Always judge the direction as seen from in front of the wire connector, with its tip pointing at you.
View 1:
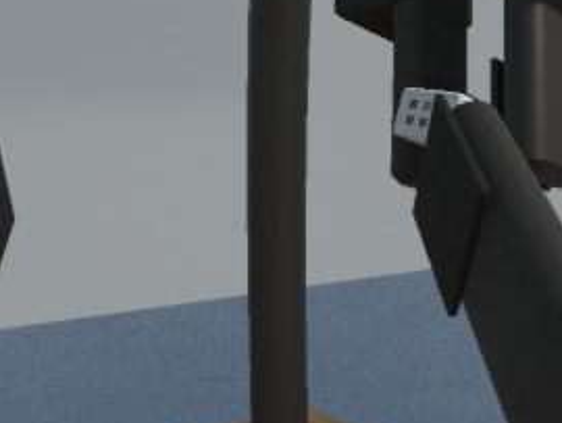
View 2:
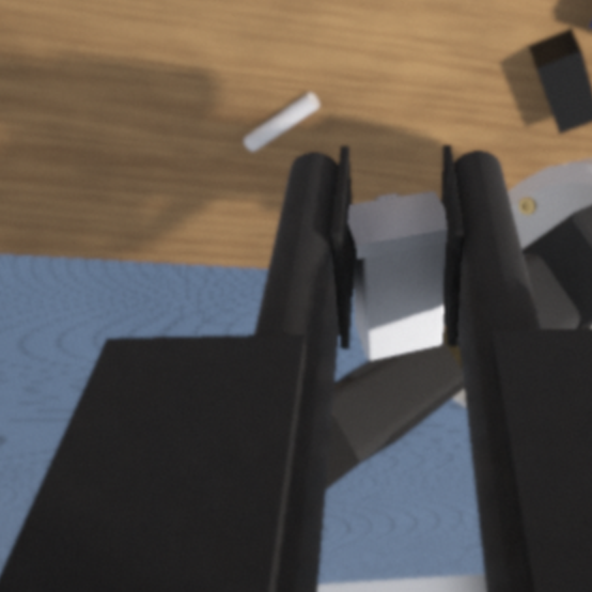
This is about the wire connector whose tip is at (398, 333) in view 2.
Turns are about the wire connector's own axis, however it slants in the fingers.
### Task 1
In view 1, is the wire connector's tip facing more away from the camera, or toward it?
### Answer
Toward
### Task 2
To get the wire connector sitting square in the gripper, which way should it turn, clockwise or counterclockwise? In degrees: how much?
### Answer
Counterclockwise, 15 degrees
